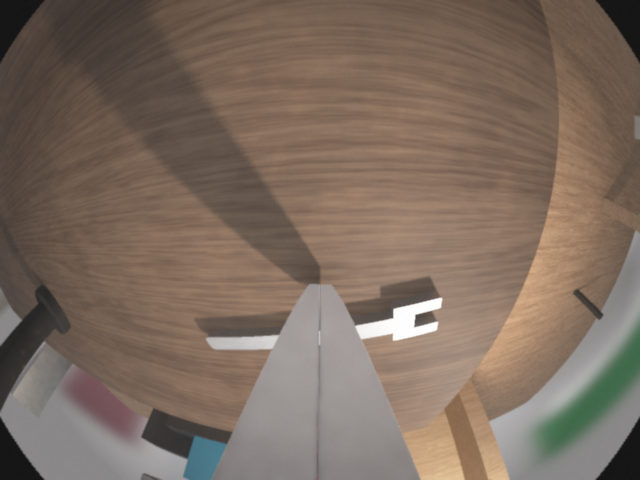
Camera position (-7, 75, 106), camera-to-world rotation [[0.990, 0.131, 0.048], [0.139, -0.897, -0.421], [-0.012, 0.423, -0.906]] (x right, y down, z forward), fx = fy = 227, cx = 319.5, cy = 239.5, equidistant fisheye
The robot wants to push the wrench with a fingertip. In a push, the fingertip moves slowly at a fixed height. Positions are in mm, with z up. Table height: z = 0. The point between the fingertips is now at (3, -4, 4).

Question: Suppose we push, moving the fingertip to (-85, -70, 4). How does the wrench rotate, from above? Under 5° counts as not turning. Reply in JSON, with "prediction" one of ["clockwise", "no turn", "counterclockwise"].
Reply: {"prediction": "no turn"}
